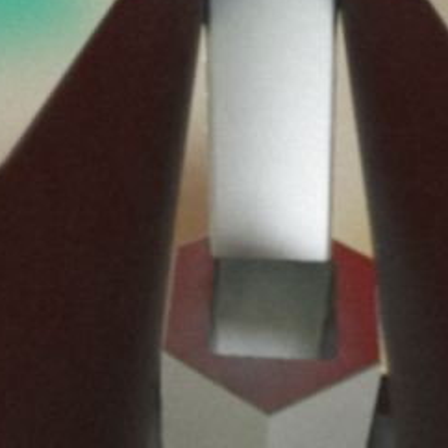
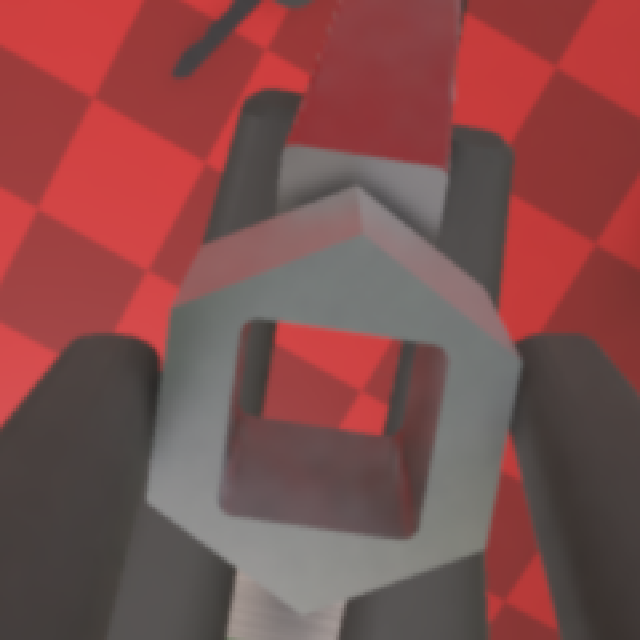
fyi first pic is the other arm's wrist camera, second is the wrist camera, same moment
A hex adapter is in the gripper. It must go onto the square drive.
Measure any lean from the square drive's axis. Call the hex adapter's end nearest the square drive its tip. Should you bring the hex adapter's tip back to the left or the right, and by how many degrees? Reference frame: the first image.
The left, 3.1°
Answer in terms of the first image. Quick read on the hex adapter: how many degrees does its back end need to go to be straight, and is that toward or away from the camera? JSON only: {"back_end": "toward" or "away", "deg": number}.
{"back_end": "toward", "deg": 14.8}
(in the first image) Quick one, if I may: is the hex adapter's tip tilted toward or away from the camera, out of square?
Toward
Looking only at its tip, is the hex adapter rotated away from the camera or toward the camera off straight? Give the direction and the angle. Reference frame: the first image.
Toward the camera, 14.8°
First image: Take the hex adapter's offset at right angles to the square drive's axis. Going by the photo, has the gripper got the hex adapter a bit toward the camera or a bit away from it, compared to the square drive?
A bit toward the camera, 8.0 mm.
